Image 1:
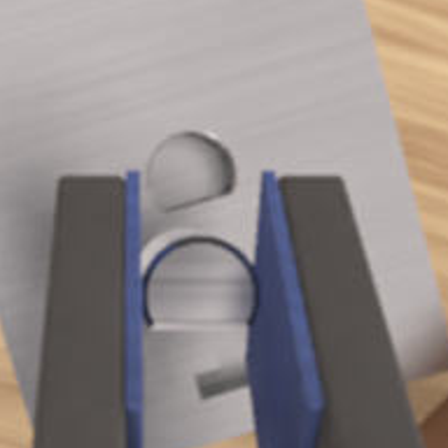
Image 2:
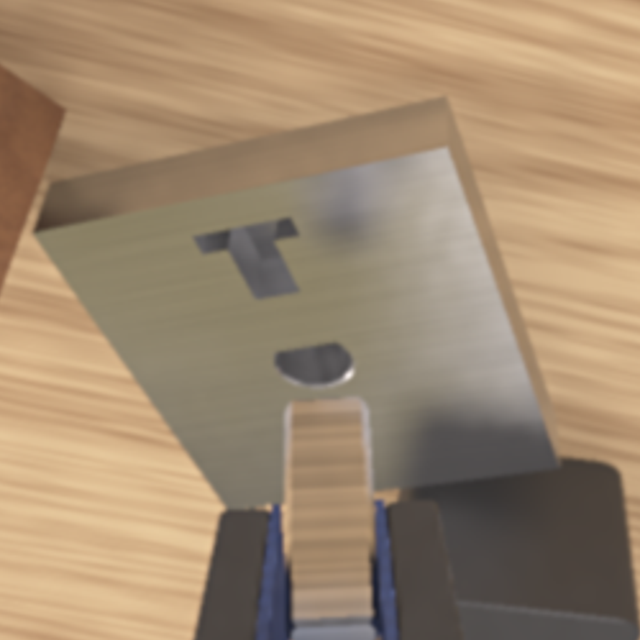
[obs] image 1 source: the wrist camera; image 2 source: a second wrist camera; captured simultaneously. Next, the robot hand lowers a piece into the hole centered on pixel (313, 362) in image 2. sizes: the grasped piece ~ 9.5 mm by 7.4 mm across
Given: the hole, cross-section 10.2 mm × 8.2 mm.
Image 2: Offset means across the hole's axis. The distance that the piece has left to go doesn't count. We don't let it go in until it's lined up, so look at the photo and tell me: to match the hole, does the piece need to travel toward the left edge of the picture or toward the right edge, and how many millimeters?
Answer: Toward the left edge, 2.1 mm

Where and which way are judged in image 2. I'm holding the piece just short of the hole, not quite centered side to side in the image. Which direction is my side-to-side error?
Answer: Rightward.

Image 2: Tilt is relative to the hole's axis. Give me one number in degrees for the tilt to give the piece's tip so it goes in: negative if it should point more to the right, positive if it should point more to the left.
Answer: -5°

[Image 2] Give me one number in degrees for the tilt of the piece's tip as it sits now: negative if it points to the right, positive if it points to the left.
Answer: +5°

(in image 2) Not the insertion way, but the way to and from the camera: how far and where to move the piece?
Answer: 10.7 mm farther from the camera

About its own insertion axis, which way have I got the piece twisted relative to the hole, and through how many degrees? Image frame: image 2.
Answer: Clockwise, through 16 degrees.

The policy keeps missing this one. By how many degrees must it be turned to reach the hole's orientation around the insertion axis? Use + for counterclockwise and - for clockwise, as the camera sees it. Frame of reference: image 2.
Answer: 16°
